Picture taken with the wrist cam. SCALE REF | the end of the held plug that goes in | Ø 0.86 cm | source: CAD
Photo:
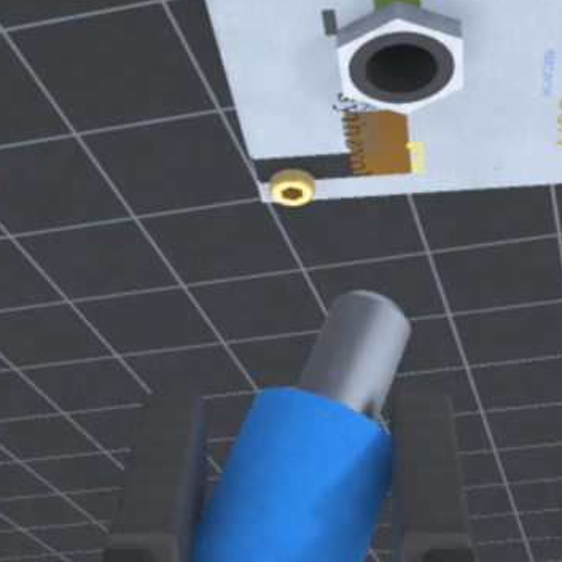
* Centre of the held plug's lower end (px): (375, 307)
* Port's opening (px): (401, 68)
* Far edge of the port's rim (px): (402, 92)
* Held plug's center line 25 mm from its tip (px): (282, 537)
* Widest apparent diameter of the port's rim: 73 px
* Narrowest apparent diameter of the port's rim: 49 px
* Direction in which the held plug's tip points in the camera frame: [0.36, -0.75, 0.56]
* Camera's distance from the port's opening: 13.3 cm
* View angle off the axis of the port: 47.5°
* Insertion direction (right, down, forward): [-0.01, -0.78, 0.63]
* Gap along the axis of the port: 35.0 mm
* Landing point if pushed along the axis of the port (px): (368, 61)
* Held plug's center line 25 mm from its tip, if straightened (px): (382, 553)
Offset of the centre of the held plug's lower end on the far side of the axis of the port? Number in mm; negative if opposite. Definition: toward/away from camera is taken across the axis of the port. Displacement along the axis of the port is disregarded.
-1.7
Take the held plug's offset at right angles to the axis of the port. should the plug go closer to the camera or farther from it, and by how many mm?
farther from the camera, 1.7 mm
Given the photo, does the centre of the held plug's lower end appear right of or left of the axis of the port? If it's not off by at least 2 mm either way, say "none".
Left
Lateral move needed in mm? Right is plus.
4.2 mm
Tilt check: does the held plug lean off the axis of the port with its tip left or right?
Right
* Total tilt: 21.3°
